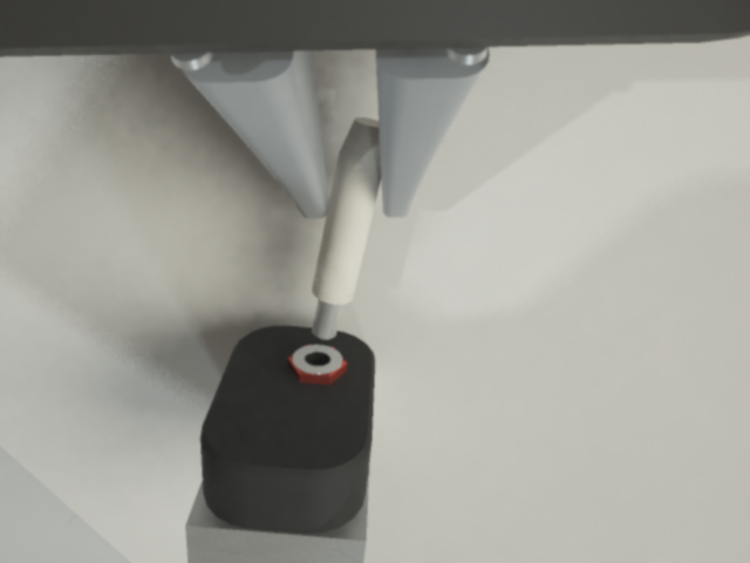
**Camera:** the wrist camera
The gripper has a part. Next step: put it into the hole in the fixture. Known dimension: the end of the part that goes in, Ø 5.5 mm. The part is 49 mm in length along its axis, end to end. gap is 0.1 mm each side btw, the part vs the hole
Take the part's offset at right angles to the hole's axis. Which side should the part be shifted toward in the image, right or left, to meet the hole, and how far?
Left, 0.9 mm

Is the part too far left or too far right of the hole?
right

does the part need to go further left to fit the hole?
yes

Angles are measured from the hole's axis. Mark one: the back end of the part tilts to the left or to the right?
right

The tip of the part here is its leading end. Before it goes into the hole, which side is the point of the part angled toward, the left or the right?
It's angled toward the left.

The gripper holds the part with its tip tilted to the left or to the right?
The tip is tilted to the left.

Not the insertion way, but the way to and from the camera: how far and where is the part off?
9.0 mm too far from the camera

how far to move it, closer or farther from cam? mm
closer, 9.0 mm

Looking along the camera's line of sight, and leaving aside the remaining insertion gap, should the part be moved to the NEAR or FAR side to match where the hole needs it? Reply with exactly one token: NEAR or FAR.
NEAR
